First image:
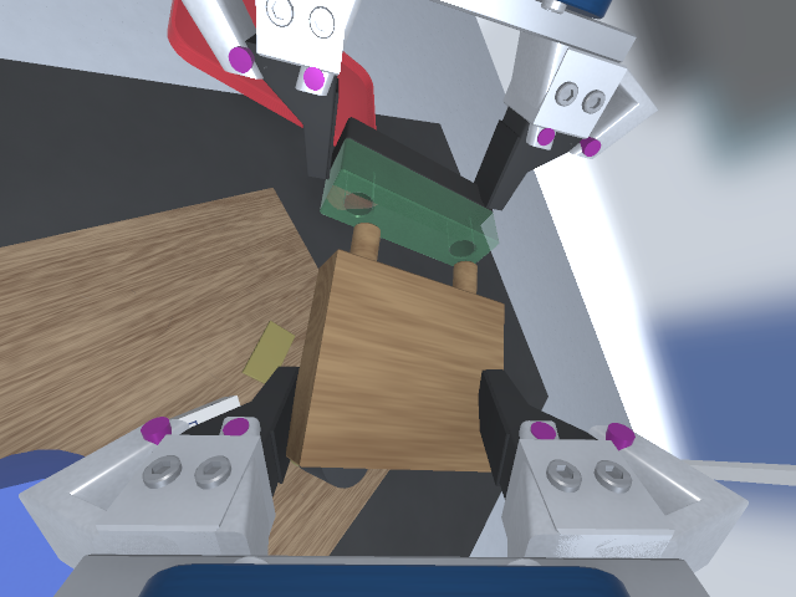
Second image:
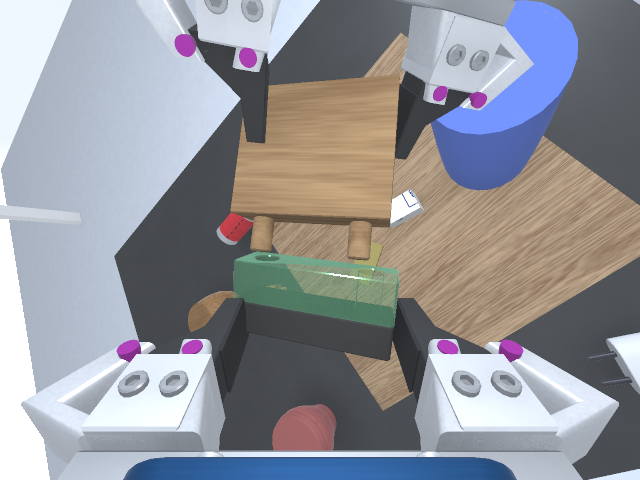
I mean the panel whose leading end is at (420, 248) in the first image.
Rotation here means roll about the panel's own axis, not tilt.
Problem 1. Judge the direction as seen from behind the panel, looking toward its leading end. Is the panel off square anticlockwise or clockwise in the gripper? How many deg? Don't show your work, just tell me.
clockwise, 29°
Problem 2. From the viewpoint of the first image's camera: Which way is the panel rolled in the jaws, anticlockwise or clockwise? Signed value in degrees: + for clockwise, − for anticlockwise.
29
